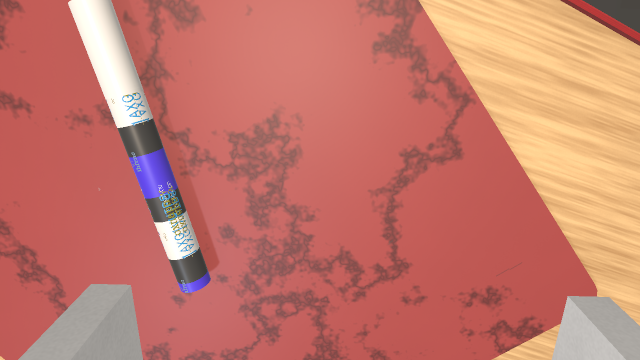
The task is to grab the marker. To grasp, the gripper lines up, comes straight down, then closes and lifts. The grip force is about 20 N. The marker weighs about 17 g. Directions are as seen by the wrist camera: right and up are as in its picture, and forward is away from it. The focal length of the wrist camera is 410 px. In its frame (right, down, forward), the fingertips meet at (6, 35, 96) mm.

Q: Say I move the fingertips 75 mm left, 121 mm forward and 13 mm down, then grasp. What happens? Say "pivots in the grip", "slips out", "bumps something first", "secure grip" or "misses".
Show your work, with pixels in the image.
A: Open fingertips: (98, 269) and (280, 274)
Their height above the table: 4 mm
Way in: clear.
The fingers overlap it by 12 mm from their tips.
Width at the pads: 18 mm
Once gripped, the pads press on it head-on.
Weight: about 17 g
Center of mass: (148, 157), 64 mm horizontally from the middle of where it's gripped
The pads can hold that.
Answer: secure grip
